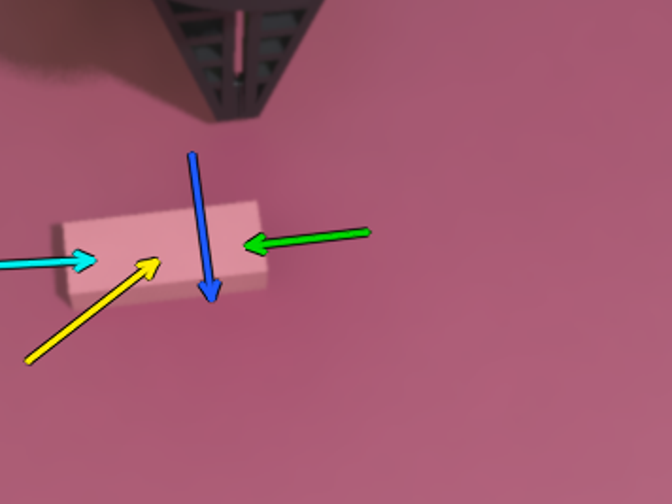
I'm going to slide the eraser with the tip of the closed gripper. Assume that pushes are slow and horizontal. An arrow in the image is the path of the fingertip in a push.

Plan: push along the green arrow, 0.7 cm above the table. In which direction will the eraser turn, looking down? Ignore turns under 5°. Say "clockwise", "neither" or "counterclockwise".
neither
